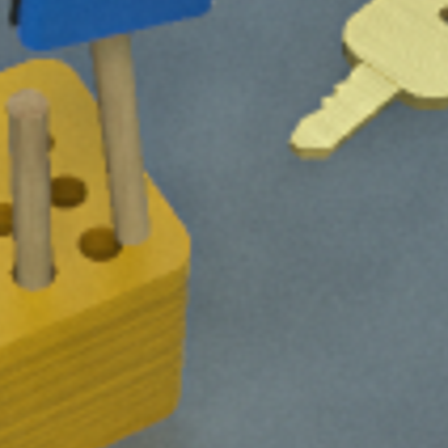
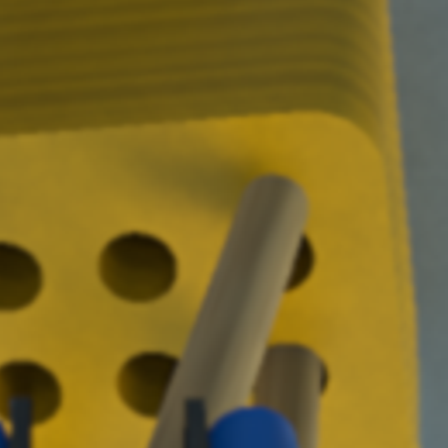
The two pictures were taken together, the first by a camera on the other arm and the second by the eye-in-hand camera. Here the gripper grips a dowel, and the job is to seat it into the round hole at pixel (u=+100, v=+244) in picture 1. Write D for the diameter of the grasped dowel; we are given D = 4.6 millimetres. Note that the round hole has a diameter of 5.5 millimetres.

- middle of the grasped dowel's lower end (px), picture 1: (132, 232)
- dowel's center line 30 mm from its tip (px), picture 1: (111, 54)
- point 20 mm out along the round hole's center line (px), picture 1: (101, 141)
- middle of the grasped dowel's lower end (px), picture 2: (275, 204)
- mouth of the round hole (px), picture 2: (274, 257)
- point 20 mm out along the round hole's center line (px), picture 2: (259, 412)
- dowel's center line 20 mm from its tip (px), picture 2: (218, 367)
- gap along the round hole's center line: 0.0005 m
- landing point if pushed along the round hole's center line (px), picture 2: (275, 201)
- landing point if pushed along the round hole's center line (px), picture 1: (132, 234)
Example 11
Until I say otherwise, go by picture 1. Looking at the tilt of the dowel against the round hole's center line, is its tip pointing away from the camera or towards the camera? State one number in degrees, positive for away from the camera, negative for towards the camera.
-6
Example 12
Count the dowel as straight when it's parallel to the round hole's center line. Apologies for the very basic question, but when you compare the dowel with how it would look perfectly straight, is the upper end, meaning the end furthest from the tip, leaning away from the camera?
Yes
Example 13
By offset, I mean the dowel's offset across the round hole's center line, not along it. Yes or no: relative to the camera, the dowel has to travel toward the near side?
Yes
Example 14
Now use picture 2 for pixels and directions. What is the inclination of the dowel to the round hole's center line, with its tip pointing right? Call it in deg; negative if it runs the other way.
+7
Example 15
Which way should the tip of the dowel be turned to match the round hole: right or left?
Left
